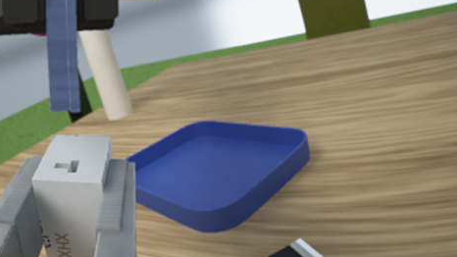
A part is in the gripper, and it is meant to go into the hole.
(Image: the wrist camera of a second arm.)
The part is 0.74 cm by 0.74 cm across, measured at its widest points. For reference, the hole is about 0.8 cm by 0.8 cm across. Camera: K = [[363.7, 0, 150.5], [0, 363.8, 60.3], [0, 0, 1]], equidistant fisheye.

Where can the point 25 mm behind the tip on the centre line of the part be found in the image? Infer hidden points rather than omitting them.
(60,12)
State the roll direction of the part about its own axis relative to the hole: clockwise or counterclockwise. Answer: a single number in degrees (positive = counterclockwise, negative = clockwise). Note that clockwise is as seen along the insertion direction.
17
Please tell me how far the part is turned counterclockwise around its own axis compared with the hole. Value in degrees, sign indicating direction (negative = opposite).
17
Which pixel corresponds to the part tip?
(64,110)
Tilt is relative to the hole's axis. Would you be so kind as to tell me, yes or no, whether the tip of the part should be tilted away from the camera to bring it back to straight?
Yes
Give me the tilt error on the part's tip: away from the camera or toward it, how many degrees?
Toward the camera, 11°
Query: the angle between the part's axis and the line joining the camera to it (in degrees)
79°
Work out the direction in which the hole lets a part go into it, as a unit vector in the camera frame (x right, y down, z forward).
[0.00, 0.97, 0.25]
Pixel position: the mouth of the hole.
(66,166)
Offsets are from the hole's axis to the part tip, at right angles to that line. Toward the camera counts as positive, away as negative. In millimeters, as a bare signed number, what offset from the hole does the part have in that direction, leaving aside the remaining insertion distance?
17.3
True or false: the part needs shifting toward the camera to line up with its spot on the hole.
False
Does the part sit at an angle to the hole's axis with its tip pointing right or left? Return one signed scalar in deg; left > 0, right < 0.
1
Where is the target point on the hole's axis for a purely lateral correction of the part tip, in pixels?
(59,89)
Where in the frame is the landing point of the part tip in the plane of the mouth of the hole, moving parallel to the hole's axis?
(73,195)
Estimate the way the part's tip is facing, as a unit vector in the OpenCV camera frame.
[0.03, 1.00, 0.06]
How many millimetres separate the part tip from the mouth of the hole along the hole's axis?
26.9 mm
